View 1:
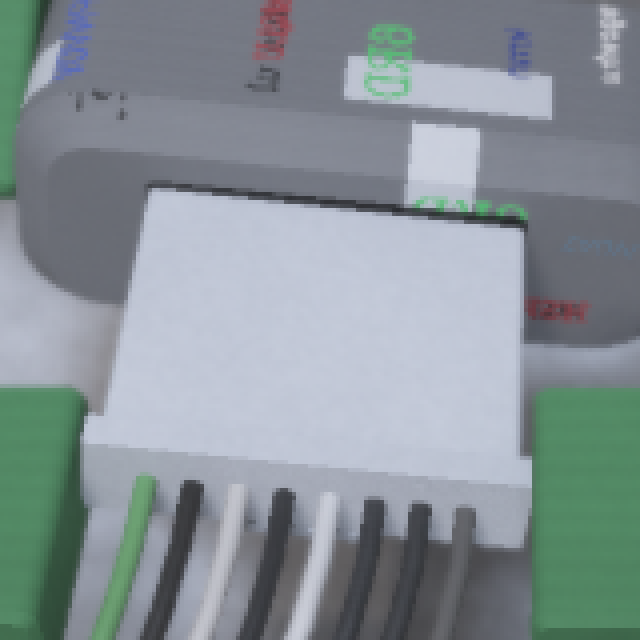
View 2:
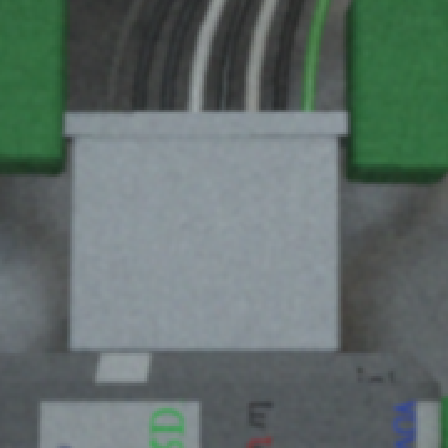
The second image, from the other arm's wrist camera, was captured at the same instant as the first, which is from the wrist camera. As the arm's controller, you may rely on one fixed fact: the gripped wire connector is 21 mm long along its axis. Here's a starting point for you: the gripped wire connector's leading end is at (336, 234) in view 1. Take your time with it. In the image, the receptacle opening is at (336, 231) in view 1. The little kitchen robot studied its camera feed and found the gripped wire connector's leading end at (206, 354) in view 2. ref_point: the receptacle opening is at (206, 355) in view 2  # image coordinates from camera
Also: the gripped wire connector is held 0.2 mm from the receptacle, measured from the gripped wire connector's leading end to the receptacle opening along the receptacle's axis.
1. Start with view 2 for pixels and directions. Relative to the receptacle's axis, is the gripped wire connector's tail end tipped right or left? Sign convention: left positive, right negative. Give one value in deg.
0
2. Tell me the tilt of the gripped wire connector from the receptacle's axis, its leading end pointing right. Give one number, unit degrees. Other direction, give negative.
0
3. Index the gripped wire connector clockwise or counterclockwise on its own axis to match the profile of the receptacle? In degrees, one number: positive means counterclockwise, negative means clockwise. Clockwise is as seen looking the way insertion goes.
1
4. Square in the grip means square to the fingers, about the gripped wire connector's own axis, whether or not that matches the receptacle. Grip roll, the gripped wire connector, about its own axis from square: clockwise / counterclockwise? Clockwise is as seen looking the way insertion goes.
Clockwise
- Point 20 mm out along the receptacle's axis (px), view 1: (308, 483)
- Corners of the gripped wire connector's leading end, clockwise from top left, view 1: (149, 184), (525, 226), (514, 282), (148, 243)
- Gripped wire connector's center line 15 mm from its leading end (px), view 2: (207, 183)
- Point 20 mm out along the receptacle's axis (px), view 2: (208, 128)
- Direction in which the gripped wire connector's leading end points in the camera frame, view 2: [0.00, 1.00, -0.09]
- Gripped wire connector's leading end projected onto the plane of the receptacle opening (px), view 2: (206, 355)
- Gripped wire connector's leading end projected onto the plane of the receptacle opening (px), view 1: (336, 233)
